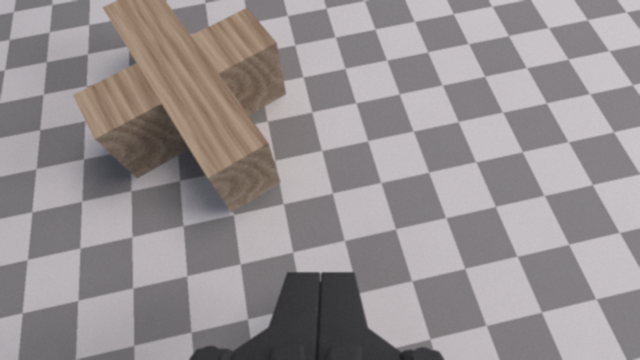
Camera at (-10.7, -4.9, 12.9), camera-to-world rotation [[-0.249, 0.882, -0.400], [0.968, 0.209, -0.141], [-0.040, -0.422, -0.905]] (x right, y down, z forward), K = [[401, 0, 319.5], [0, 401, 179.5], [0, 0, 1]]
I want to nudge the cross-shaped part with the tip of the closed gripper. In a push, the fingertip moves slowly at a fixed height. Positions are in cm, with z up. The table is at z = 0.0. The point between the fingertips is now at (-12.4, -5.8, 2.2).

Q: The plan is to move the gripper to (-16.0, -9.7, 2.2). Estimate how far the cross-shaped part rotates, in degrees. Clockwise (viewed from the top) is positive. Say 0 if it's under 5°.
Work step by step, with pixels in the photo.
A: The push goes from (321, 288) to (227, 142).
In the photo, it goes mostly up.
The center of mass is at (191, 94). Projected to the push's height, it's at (183, 80).
The push's line passes through the center of mass.
Pushing up, through the center of mass, slides it with almost no turn.
Answer: 0

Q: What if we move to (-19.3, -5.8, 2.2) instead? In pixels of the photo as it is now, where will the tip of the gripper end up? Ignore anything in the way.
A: (373, 81)

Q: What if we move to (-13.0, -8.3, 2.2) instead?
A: (238, 242)
